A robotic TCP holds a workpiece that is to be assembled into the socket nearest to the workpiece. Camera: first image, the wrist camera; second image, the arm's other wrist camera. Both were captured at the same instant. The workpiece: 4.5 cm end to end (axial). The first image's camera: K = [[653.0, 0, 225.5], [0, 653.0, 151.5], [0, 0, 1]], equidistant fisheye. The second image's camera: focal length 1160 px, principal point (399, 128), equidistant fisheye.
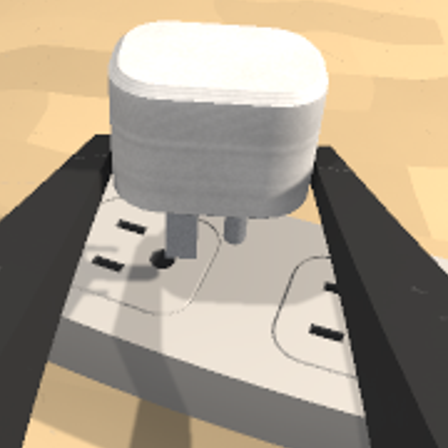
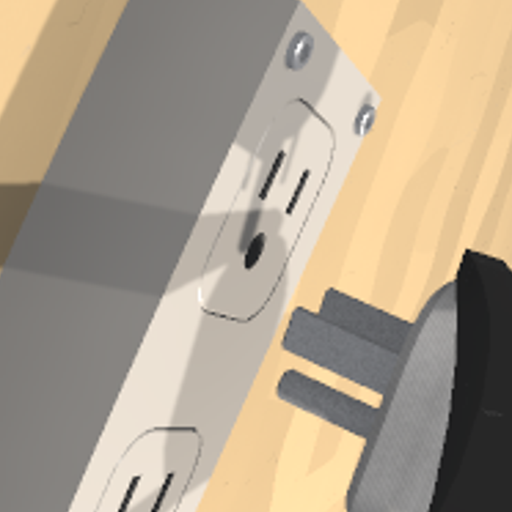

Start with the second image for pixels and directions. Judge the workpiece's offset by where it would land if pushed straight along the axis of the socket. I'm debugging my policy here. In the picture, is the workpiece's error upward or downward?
Downward

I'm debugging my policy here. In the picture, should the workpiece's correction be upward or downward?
Upward
